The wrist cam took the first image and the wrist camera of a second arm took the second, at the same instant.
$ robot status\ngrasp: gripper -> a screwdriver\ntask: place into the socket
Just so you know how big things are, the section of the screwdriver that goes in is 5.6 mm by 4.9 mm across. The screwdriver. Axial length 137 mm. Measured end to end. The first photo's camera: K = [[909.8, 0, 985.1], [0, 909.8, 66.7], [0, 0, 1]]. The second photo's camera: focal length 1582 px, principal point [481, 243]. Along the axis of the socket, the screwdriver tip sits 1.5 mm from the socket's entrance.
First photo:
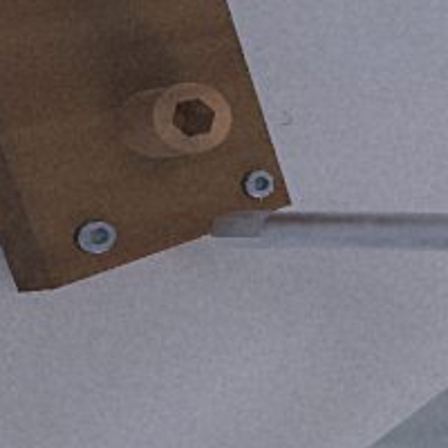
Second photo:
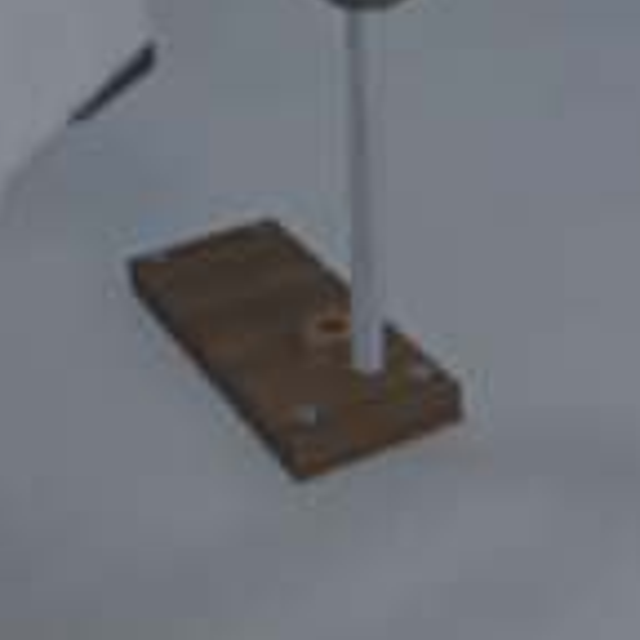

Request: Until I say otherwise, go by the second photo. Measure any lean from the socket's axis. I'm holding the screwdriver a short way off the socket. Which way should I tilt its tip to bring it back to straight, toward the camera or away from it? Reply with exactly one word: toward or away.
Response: toward
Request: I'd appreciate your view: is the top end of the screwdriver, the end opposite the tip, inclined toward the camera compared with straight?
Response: Yes
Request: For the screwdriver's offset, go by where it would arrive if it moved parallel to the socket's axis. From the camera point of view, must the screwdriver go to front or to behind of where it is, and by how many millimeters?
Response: To behind, 16.7 mm
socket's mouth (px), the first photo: [193, 117]
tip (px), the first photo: [227, 229]
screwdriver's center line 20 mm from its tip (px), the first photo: [331, 230]
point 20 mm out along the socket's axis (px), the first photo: [290, 101]
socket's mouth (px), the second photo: [331, 326]
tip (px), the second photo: [368, 364]
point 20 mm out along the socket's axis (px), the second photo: [321, 231]
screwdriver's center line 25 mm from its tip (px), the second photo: [367, 246]
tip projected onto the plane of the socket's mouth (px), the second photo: [369, 371]
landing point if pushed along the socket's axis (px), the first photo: [220, 230]
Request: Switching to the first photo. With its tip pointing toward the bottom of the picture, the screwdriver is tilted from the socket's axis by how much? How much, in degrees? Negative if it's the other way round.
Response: -6
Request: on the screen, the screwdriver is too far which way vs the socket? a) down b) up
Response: a
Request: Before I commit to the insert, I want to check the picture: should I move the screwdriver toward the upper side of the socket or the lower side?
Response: Move it toward the upper side in the picture.
